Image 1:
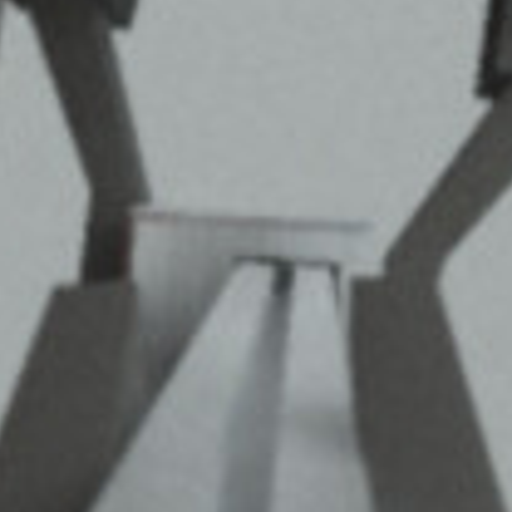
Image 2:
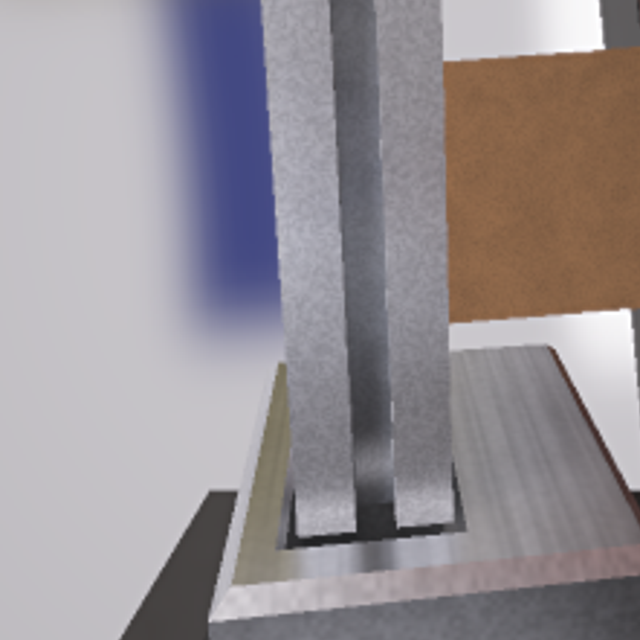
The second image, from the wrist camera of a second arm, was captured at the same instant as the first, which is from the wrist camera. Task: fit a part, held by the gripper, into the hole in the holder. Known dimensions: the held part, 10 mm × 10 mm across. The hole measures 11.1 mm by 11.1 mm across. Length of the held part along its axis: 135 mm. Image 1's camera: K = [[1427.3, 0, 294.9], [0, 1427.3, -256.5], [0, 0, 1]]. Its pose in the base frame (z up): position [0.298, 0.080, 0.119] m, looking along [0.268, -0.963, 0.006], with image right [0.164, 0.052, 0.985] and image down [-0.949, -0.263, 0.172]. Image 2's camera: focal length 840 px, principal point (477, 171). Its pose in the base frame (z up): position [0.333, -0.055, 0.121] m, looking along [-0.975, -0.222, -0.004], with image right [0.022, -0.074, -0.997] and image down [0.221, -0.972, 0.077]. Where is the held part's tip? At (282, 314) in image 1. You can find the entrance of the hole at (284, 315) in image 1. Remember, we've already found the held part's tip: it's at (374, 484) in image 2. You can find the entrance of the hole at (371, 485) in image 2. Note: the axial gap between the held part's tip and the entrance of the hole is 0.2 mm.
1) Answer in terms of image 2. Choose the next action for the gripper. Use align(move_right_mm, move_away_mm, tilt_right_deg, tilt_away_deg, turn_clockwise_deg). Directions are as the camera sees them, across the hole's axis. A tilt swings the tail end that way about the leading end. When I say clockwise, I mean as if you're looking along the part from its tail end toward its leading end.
align(-0.2, 0.2, 0, 0, 0)
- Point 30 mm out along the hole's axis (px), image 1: (278, 352)
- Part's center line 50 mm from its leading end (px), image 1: (270, 386)
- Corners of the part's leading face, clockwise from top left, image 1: (239, 263), (329, 268), (325, 365), (234, 360)
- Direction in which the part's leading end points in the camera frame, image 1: [0.01, 0.27, 0.96]
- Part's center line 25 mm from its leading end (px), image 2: (359, 133)
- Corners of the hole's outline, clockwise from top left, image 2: (297, 450), (442, 437), (458, 527), (284, 544)
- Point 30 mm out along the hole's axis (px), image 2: (352, 57)
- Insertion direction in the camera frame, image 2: [0.01, 0.98, 0.22]
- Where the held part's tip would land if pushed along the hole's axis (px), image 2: (375, 486)
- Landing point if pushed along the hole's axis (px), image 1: (282, 313)
